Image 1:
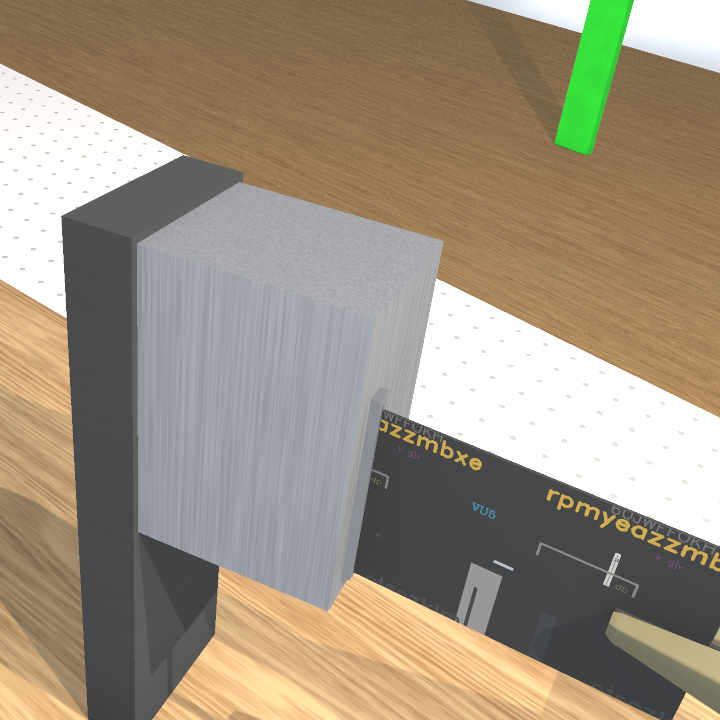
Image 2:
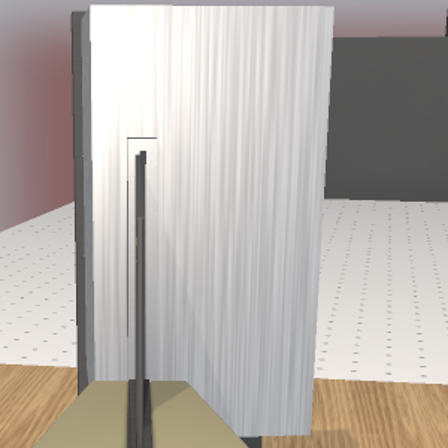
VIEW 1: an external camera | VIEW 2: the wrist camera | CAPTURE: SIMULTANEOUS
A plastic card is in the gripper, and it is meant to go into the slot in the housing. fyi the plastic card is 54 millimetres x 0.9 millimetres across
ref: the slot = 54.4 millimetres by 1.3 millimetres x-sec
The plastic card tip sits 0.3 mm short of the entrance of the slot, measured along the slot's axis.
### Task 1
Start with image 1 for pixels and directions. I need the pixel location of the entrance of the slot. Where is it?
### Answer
(368, 491)
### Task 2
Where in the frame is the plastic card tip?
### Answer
(367, 495)
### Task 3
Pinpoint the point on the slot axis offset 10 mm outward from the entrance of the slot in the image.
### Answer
(404, 504)
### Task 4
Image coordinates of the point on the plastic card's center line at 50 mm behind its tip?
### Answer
(555, 579)
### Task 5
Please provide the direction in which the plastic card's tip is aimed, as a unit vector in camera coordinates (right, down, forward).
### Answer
[-0.88, -0.35, 0.32]
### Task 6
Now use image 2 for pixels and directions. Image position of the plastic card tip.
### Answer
(137, 286)
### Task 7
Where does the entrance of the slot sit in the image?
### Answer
(142, 283)
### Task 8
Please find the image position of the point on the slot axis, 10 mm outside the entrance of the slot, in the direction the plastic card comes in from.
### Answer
(147, 293)
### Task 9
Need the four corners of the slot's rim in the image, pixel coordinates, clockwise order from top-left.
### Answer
(139, 155), (145, 155), (145, 401), (139, 402)
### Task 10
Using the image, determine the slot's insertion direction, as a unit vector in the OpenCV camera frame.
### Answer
[-0.08, -0.29, 0.95]
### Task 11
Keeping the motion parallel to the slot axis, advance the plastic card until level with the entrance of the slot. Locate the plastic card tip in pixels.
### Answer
(137, 286)
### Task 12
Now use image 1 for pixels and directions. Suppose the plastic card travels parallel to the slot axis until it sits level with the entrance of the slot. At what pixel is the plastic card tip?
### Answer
(366, 495)
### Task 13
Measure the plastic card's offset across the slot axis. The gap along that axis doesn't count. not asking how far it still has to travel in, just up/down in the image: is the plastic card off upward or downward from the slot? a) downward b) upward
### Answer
a
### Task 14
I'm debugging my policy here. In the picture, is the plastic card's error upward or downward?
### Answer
Downward
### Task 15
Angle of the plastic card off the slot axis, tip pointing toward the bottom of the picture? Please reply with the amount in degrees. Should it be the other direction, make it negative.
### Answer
-3
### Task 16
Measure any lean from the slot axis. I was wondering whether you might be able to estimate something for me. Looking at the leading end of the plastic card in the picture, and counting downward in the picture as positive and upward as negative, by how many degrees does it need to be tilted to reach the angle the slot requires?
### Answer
+3°
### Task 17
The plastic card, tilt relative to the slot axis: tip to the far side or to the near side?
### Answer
far side
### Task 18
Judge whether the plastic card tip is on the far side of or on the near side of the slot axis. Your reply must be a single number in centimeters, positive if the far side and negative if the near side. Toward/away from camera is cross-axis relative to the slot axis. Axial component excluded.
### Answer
-0.04
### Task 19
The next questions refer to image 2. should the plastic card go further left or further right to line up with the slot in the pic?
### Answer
further right
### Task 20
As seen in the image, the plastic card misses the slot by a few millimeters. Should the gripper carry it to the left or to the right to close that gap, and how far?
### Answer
To the right, 1.1 mm
